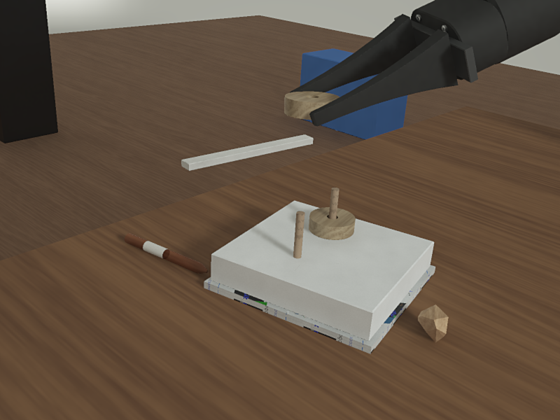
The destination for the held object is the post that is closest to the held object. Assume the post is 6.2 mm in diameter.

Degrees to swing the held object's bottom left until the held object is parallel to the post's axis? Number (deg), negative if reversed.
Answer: 2
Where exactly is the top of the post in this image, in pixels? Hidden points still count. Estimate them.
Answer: x=300, y=212
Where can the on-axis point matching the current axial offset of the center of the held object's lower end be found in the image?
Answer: x=308, y=114
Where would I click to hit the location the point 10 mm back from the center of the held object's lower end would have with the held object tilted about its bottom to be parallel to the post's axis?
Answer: x=312, y=99
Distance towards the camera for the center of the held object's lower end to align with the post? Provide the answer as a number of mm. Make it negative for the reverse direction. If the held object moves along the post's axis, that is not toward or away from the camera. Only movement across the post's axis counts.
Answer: 1.8
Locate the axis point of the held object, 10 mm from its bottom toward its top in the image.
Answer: x=312, y=98
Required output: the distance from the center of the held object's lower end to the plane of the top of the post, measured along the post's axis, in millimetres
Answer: 73.2
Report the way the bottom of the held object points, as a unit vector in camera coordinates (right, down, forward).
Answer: [-0.03, 0.93, 0.37]
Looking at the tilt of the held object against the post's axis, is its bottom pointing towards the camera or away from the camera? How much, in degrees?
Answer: 3° towards
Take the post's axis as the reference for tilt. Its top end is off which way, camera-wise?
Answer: Away from the camera.
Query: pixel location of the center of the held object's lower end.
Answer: x=311, y=113
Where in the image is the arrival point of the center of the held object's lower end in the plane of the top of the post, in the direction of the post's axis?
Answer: x=303, y=211
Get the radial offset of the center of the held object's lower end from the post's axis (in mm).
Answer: 2.9
